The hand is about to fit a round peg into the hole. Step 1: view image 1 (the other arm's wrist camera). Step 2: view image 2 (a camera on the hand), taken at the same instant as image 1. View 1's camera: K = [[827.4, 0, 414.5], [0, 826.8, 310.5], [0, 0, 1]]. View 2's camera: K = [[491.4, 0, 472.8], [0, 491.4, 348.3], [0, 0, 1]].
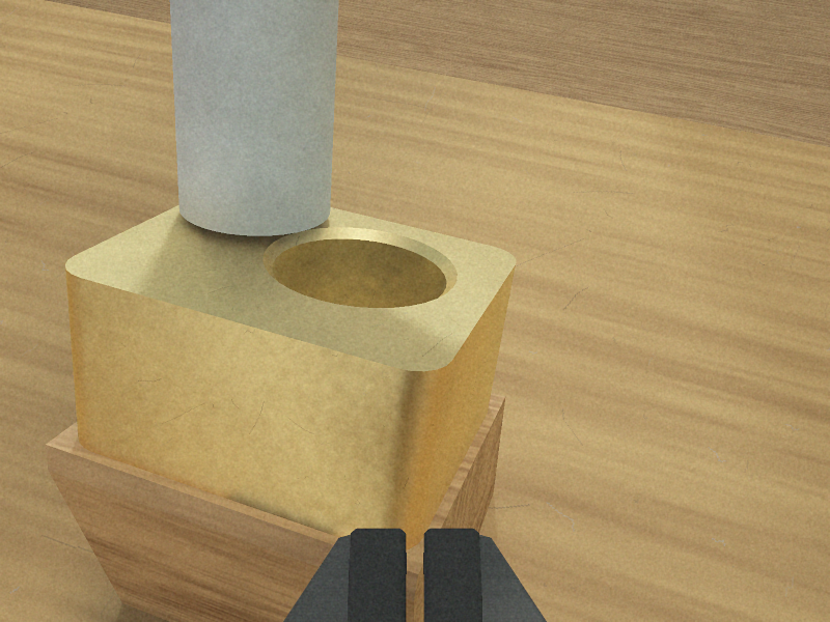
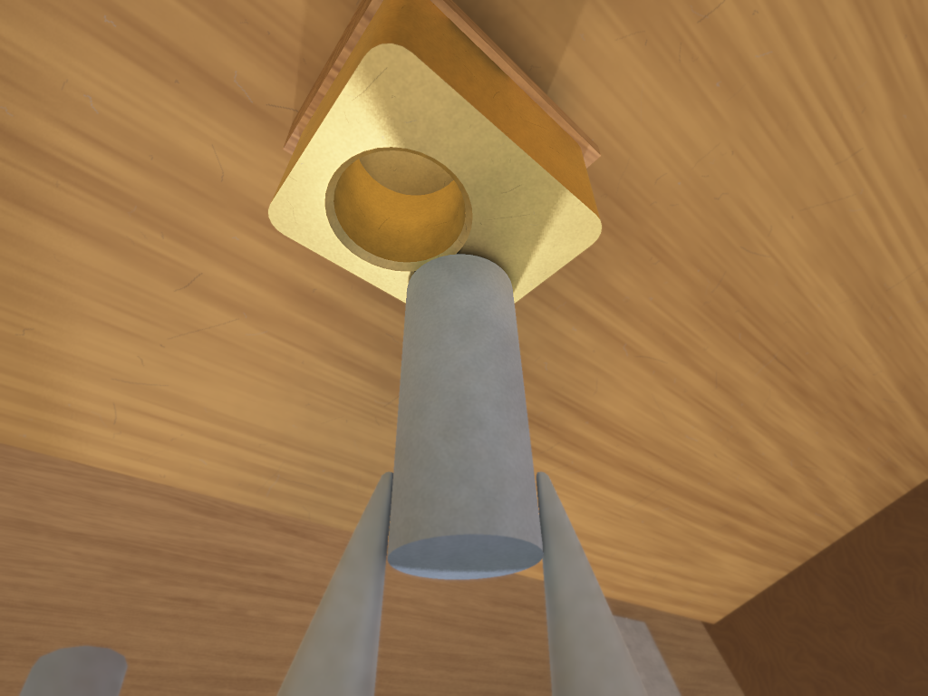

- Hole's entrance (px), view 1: x=361, y=263
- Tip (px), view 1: x=255, y=208
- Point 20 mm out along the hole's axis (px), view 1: x=371, y=163
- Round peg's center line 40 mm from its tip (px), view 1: x=255, y=8
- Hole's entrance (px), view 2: x=399, y=216
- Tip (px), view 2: x=459, y=294
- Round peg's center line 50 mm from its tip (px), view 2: x=463, y=448
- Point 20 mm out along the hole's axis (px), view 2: x=391, y=268
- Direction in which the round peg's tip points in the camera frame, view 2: [-0.03, -0.78, 0.62]
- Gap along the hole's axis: 0.17 cm
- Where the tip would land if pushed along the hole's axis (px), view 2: x=460, y=290
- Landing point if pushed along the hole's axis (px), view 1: x=255, y=215
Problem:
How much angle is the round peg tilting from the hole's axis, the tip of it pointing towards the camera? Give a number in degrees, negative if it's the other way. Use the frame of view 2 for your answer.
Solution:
1
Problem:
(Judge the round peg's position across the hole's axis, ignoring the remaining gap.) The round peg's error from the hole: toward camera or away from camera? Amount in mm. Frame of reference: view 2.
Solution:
Away from camera, 24.2 mm.
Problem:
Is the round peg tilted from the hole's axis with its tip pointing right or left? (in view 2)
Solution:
Left
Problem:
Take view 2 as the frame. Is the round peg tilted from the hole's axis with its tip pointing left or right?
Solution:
Left
